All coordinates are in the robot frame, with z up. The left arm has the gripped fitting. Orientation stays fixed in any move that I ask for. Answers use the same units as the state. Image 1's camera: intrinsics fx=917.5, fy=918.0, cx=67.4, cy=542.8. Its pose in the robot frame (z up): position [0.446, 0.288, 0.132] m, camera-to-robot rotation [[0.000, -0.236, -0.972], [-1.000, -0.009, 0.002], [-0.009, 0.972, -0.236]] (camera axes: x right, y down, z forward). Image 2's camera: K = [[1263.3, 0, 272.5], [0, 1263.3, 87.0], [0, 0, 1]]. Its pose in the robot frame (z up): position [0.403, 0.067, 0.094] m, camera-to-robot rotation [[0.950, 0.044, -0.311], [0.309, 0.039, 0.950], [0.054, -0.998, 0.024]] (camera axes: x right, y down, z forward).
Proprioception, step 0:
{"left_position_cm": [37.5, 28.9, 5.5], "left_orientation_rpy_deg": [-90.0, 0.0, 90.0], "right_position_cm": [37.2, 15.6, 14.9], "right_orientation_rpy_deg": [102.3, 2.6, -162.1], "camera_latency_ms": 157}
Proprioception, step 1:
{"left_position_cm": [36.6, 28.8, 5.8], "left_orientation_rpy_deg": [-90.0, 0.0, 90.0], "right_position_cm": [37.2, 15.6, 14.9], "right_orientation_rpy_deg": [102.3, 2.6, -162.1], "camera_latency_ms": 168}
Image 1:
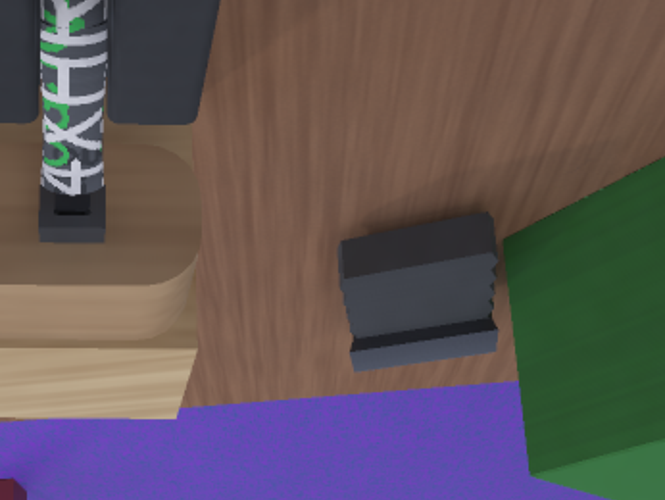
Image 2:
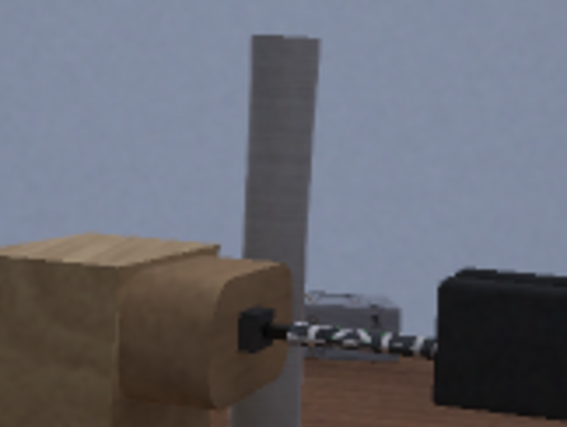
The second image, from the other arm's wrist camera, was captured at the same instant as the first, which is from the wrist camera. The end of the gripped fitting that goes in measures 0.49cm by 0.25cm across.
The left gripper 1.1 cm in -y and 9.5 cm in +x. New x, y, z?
[46.1, 27.7, 5.8]
